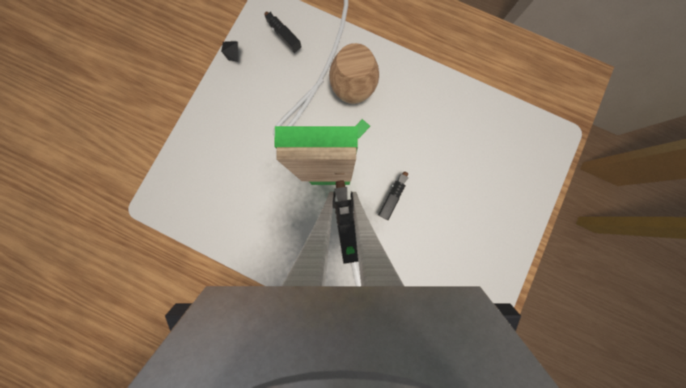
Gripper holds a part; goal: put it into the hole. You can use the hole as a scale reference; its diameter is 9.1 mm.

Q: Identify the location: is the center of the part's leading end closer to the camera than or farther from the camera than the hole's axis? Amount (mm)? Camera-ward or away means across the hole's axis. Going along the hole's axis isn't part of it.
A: Hard to tell from this view: probably between 4 mm closer and 15 mm farther. A closer look or another angle would help.
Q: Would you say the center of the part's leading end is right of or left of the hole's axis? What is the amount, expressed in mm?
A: 0 mm
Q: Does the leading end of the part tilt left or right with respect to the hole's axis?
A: left
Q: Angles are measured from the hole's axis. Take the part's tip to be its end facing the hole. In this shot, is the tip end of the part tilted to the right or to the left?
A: It's tilted to the left.
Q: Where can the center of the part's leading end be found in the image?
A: (339, 180)
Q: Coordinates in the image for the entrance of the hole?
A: (339, 173)
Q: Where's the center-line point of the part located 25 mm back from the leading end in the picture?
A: (344, 210)
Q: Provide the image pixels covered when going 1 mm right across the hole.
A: 1.2
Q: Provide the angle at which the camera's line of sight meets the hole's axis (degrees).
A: 79
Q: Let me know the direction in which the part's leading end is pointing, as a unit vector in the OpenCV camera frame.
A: [-0.15, -0.99, -0.01]
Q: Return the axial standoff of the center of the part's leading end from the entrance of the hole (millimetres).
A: 6
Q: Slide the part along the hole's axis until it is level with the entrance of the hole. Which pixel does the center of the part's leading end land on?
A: (339, 173)
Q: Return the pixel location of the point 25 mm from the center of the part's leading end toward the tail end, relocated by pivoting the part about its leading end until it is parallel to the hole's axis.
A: (339, 210)
